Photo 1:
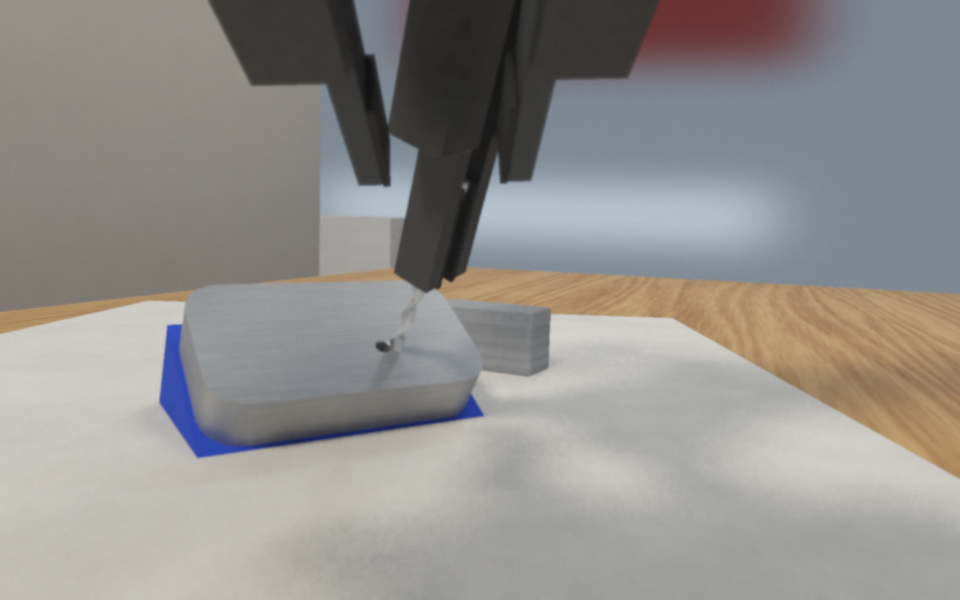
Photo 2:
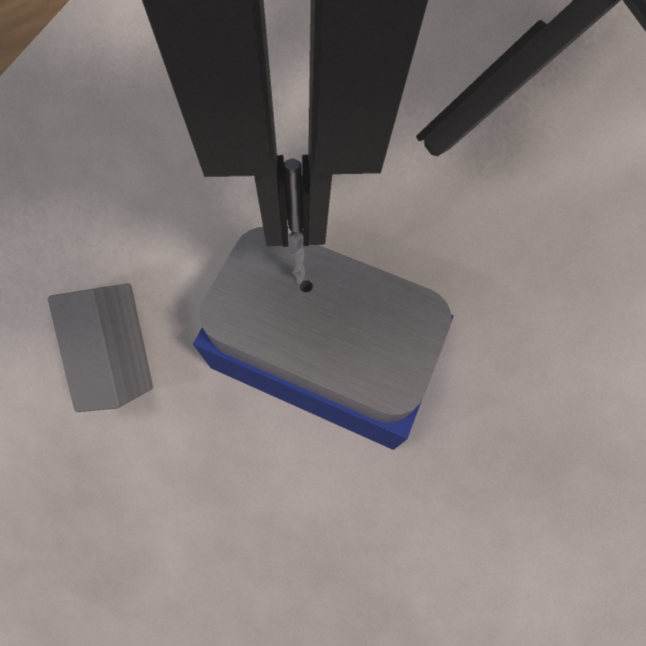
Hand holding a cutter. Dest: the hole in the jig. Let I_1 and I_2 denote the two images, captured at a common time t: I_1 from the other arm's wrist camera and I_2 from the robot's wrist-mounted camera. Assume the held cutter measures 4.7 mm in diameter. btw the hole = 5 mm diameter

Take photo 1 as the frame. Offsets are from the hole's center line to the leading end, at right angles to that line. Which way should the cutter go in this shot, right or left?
It should go left.
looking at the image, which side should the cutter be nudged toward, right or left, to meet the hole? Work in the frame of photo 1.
left
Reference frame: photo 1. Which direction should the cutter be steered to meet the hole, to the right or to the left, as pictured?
It should be steered to the left.
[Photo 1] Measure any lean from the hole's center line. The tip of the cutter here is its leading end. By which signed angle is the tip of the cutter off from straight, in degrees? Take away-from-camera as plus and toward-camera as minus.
+1.8°
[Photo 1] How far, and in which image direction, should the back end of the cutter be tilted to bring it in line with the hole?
1.8° to the left
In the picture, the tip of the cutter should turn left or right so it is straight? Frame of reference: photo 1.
right
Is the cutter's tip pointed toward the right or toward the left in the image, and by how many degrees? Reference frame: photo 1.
Toward the left, 1.8°
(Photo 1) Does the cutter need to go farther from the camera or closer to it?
Closer to the camera, by 1.0 mm.
